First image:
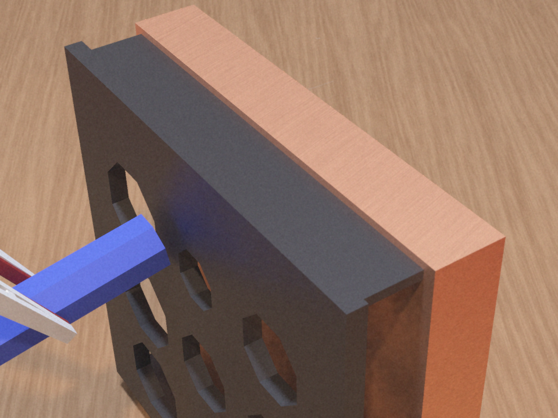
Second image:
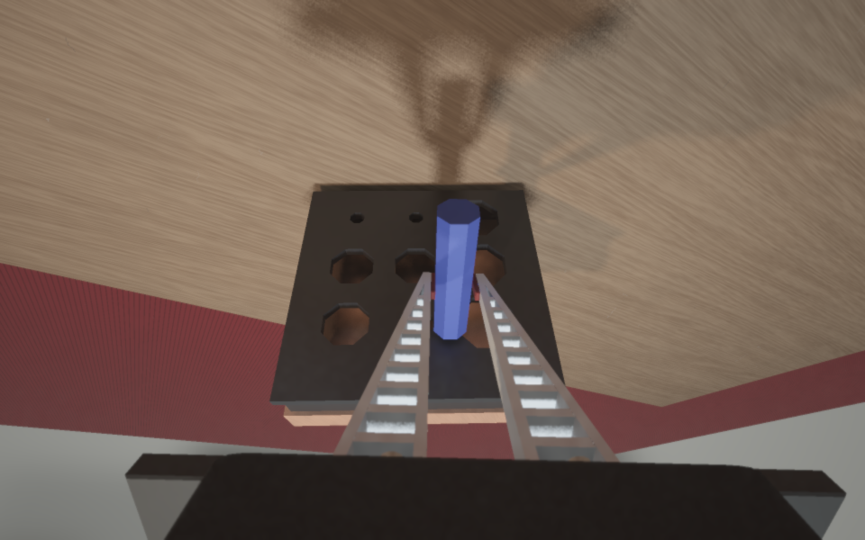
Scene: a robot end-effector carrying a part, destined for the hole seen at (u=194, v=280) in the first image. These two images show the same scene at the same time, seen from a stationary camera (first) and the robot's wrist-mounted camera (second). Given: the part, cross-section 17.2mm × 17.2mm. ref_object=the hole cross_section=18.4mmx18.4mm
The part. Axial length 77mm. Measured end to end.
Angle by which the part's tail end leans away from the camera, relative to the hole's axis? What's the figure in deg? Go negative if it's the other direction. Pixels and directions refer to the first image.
+7
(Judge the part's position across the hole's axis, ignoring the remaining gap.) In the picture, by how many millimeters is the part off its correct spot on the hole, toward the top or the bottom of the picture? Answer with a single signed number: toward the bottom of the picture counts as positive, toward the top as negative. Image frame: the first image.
-15.6 mm
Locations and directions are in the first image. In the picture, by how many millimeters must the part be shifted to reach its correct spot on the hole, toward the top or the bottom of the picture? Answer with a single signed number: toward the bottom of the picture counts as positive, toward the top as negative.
+15.6 mm
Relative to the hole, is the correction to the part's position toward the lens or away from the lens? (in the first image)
Toward the lens
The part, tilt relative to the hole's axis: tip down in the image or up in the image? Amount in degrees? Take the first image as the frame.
Up, 7°
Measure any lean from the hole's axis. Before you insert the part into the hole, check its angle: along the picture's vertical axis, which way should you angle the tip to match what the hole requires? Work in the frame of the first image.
Down
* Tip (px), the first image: [153, 240]
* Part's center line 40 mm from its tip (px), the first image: [34, 309]
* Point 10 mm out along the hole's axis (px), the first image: [164, 293]
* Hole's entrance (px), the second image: [416, 322]
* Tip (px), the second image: [449, 326]
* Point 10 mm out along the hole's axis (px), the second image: [415, 313]
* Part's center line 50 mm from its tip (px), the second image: [454, 259]
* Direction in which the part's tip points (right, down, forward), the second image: [-0.01, 0.71, 0.71]
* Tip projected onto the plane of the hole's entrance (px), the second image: [449, 328]
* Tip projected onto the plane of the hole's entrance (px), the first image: [163, 236]
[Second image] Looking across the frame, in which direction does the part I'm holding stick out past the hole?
To the right.
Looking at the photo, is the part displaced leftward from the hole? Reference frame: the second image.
No
